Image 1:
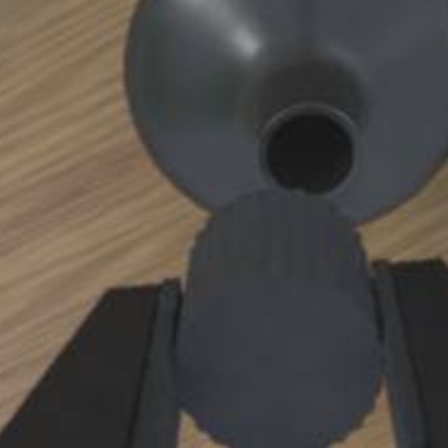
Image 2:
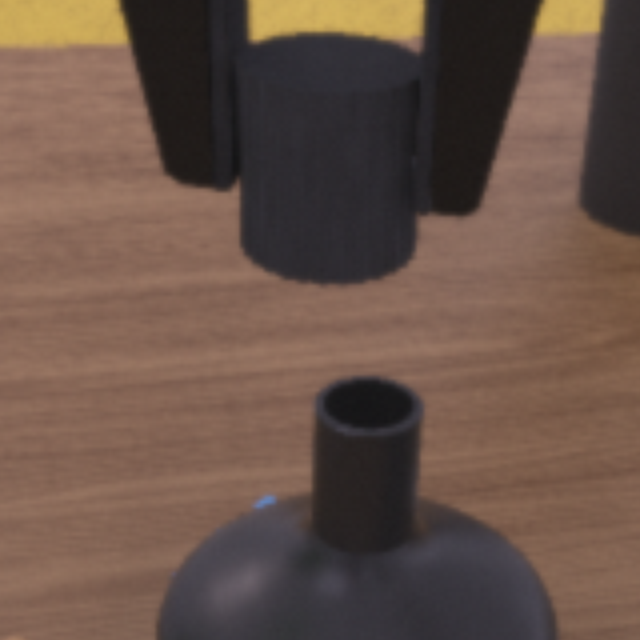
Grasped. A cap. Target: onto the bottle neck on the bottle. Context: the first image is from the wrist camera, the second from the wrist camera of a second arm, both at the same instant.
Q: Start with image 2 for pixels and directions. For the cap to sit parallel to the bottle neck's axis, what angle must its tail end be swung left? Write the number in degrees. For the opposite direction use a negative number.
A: 0
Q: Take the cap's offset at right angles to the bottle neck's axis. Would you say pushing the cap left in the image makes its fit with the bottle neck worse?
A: Yes
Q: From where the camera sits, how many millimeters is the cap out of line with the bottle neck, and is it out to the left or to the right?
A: 5.2 mm, to the left
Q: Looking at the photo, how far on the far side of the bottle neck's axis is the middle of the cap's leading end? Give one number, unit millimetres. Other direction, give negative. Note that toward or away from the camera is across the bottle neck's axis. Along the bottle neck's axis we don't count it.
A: -3.3
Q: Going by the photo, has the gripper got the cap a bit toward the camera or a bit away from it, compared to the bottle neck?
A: A bit toward the camera, 3.3 mm.
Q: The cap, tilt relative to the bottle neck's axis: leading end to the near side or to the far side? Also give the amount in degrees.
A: 0 degrees
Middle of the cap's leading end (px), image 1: (278, 269)
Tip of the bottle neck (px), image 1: (310, 155)
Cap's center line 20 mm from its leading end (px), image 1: (280, 366)
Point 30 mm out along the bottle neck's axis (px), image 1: (320, 259)
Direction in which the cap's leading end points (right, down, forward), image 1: [-0.08, -0.31, 0.95]
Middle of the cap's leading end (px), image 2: (329, 244)
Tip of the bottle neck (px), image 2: (368, 403)
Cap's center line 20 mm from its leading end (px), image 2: (332, 68)
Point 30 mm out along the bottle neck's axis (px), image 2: (378, 176)
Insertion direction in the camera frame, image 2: [-0.06, 0.84, 0.54]
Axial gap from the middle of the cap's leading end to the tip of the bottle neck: 23.1 mm
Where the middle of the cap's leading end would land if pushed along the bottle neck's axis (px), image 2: (325, 417)
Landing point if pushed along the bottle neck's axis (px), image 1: (277, 188)
